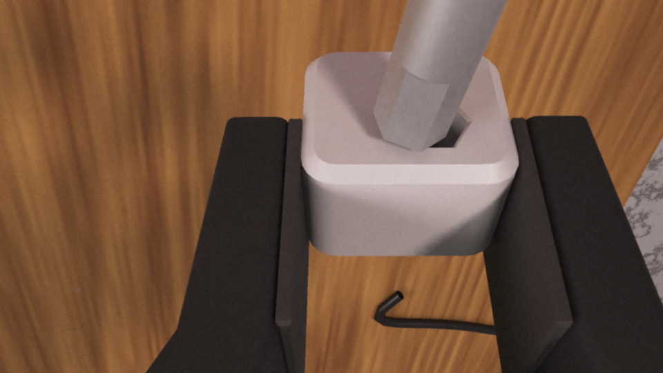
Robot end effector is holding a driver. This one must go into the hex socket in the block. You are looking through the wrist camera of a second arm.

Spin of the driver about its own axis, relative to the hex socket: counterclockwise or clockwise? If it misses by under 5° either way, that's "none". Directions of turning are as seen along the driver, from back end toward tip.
Clockwise

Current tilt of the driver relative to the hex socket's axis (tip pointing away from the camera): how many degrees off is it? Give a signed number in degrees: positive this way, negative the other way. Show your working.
If it were straight, the driver would be seen about 44° from end-on
It's seen about 49° from end-on
Its back end leans 49 - 44 = 5° farther from the camera, so its tip points closer to the camera
So: -5

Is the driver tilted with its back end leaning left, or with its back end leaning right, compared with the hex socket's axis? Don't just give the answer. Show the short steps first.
Tip at (407, 127)
10 mm back along its center line: (435, 56)
If it were straight, that would be at (416, 58)
The difference has a component of 18.1 px right
At about 10.1 px/mm, that's 18.1 / 10.1 = 1.8 mm
Its back end leans asin(1.8 / 10) = 10° that way, so its tip points left
So: Right

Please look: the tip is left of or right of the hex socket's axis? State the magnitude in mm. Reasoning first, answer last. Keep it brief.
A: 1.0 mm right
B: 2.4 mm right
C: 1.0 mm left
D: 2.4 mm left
Tip at (407, 127), hex socket at (430, 120)
Gap along the axis ≈ 0.8 mm
Pushed straight in, it lands at (407, 132)
Its miss has a component of 21.0 px left
Scale that way ≈ 8.81 px/mm
Offset = 21.0 / 8.81 = 2.4 mm
So: D

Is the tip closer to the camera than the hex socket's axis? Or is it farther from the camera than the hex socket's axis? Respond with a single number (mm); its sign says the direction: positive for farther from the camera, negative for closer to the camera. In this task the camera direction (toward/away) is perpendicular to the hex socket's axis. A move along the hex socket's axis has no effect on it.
-2.3

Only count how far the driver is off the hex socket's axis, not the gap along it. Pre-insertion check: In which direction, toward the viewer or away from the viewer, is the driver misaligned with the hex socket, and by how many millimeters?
Toward the viewer, 2.3 mm

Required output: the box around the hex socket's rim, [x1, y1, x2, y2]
[394, 97, 466, 145]

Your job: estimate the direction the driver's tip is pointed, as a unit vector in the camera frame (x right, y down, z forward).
[-0.17, 0.64, 0.75]

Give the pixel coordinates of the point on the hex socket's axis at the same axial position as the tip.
(431, 115)
